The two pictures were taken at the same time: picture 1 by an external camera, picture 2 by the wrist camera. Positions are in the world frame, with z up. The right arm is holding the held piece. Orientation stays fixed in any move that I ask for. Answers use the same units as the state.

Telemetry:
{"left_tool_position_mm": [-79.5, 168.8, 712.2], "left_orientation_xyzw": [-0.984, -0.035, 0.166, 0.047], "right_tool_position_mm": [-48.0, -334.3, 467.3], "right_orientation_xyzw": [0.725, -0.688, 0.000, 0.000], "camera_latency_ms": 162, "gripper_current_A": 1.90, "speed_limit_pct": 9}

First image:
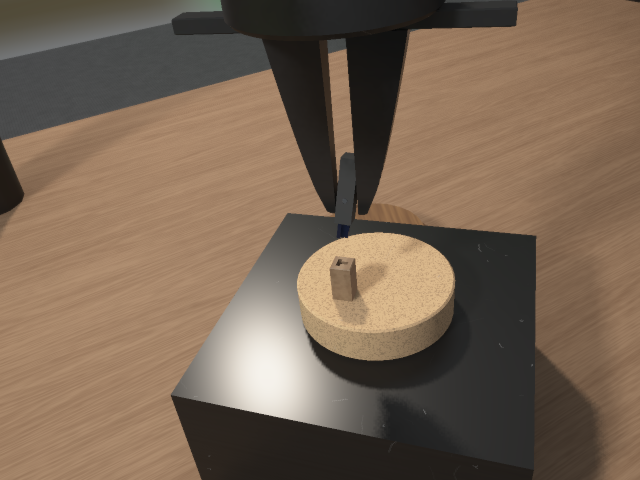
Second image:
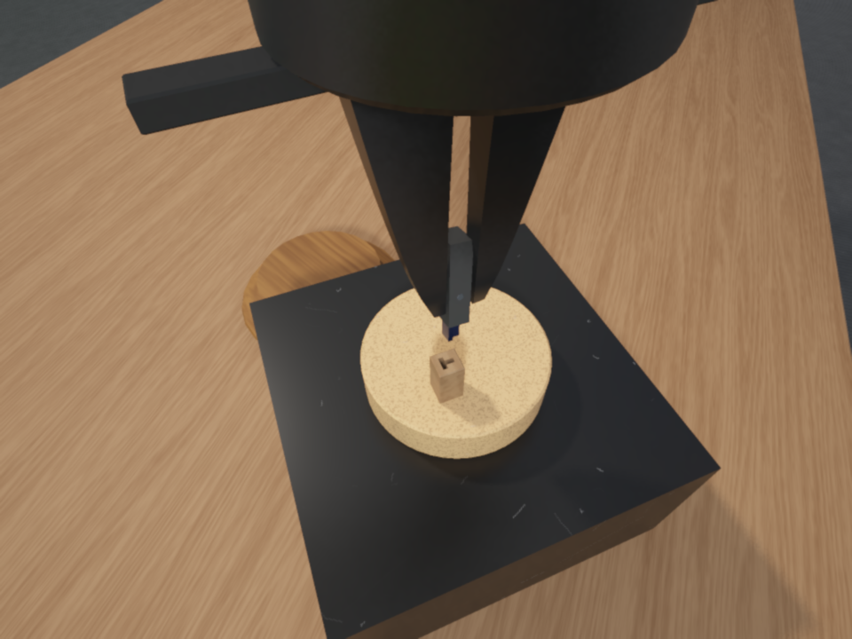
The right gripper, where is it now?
[-48.0, -334.3, 467.3]

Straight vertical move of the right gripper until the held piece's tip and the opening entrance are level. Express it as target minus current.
[0.0, 0.0, -14.7]

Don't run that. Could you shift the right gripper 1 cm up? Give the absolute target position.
[-48.0, -334.3, 477.3]
